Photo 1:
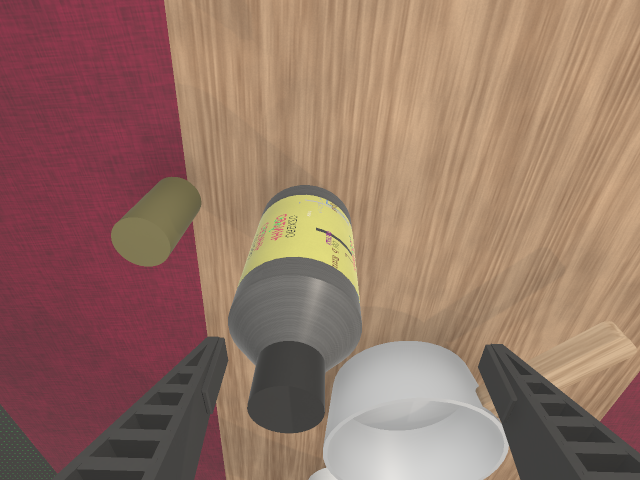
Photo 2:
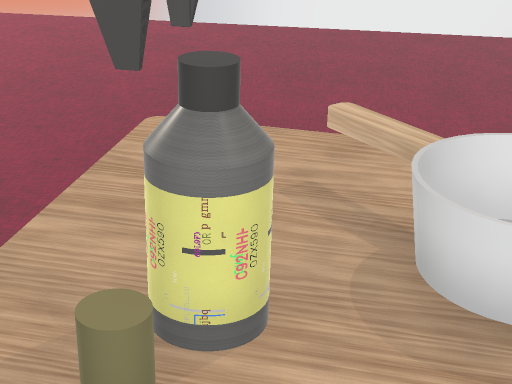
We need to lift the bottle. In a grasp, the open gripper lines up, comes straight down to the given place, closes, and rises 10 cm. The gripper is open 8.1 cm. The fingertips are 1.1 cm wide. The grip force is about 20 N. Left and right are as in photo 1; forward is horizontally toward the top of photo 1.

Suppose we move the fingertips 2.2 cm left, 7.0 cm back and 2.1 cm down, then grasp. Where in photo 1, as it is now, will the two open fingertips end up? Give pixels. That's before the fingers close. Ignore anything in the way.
(210, 417) and (383, 422)

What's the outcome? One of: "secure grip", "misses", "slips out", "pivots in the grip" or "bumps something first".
misses
